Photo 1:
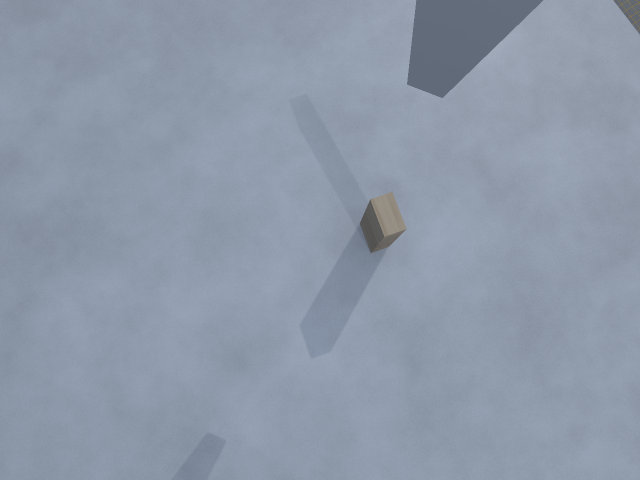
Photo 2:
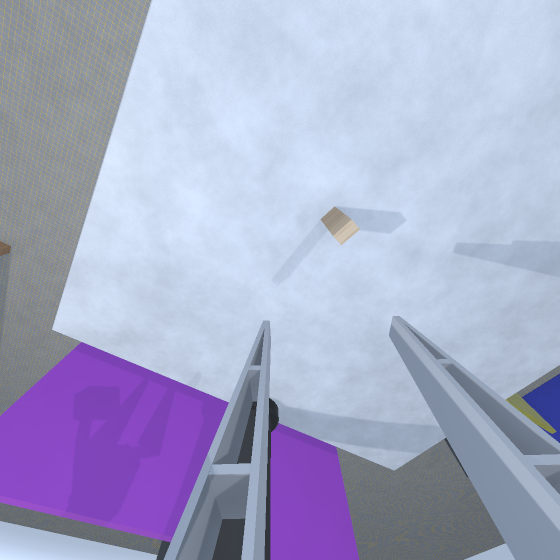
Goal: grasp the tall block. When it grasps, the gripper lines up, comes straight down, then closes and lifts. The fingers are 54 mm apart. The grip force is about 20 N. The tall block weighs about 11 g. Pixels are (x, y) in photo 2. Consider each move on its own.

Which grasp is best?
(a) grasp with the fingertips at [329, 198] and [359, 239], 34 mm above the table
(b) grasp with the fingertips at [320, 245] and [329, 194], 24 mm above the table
(a)
